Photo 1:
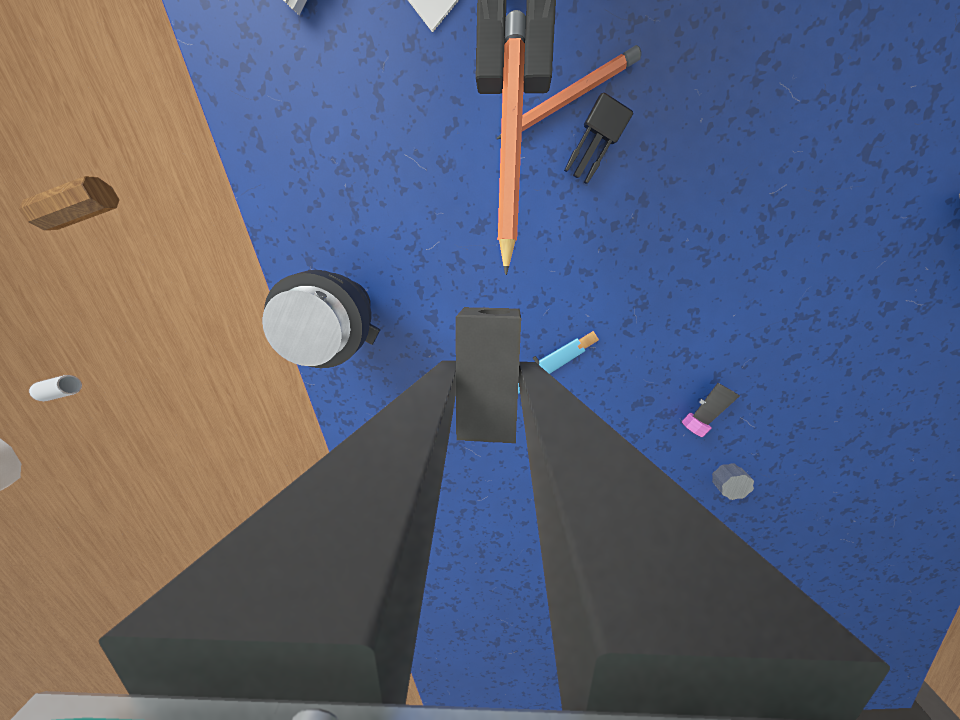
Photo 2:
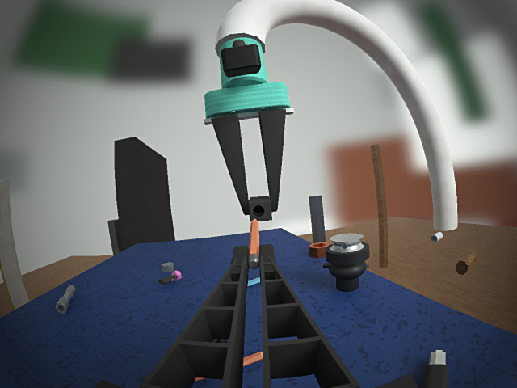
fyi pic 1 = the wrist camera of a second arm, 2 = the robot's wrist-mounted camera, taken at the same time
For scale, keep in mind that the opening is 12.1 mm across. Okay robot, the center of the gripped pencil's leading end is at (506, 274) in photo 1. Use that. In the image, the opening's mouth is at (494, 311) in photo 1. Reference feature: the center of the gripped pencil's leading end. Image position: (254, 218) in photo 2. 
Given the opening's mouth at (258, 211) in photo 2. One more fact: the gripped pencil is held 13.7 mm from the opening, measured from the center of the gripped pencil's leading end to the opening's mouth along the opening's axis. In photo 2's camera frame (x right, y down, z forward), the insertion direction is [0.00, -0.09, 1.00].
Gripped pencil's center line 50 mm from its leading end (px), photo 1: (511, 133)
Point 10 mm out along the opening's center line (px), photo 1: (495, 285)
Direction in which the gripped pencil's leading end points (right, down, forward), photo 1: [-0.03, 0.99, 0.17]
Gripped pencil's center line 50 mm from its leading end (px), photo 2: (254, 239)
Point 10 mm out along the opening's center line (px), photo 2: (258, 212)
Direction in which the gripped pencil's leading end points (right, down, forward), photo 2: [-0.01, -0.20, 0.98]
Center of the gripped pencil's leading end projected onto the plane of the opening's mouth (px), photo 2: (255, 216)
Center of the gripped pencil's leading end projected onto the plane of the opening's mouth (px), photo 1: (504, 310)
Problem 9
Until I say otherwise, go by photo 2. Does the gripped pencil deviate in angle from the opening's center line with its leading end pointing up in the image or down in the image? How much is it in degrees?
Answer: Up, 6.4°
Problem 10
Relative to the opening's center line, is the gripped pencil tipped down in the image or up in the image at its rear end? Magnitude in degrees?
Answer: Down, 6.4°
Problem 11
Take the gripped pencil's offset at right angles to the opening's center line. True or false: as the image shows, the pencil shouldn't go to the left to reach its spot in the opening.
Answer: True
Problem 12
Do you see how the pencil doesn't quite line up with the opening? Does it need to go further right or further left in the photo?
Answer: It needs to go further right.
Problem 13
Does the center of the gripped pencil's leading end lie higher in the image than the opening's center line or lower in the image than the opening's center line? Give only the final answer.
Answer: Lower
